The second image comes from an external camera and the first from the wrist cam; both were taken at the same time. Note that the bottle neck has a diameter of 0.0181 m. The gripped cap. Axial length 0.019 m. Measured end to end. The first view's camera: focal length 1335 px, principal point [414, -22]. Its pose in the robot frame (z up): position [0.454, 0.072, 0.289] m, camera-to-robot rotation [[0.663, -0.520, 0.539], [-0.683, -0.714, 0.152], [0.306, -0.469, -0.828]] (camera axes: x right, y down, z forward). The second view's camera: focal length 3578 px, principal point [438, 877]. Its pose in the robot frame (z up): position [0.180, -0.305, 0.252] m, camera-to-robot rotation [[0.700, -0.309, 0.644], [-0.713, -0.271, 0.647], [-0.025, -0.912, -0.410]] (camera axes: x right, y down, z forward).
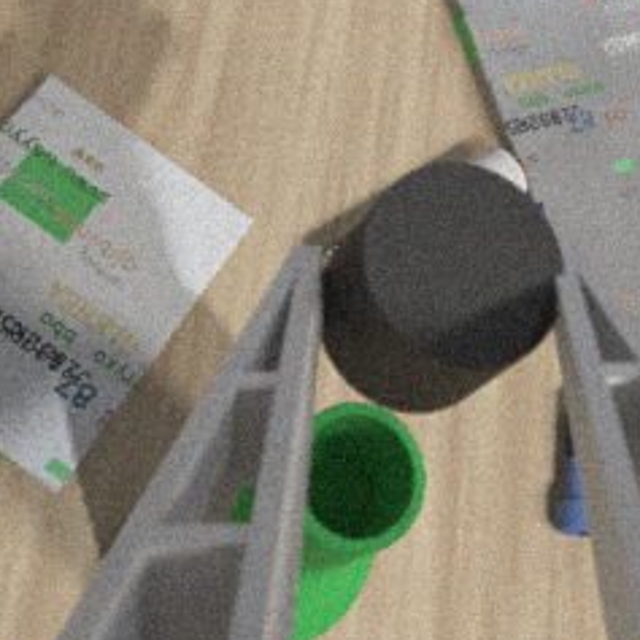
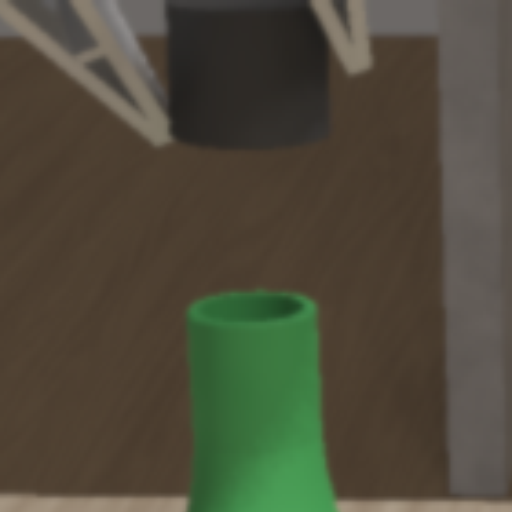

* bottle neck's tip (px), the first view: [357, 475]
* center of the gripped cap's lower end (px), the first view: [408, 315]
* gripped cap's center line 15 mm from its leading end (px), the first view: [454, 273]
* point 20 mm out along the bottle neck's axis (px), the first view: [406, 447]
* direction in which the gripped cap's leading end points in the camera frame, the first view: [-0.33, 0.50, 0.80]
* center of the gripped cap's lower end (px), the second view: [249, 135]
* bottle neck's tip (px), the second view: [251, 307]
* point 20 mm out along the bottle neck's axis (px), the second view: [244, 165]
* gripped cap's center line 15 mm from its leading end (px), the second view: [247, 27]
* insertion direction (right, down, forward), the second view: [0.03, 0.91, 0.41]
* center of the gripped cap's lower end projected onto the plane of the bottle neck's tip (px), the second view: [256, 280]
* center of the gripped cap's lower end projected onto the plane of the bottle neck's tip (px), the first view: [360, 357]
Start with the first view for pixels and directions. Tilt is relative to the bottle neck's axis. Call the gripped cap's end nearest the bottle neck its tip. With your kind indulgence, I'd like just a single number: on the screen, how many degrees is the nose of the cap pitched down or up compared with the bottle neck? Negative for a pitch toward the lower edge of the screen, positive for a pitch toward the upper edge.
-2°
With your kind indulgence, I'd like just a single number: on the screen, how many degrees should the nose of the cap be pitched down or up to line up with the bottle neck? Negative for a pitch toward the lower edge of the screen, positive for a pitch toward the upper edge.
+2°
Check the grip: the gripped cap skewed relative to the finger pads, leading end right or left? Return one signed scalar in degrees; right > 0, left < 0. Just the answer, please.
-20
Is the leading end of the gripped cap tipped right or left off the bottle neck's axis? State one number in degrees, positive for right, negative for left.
-1
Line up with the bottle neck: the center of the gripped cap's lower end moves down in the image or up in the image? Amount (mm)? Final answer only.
down, 14.6 mm
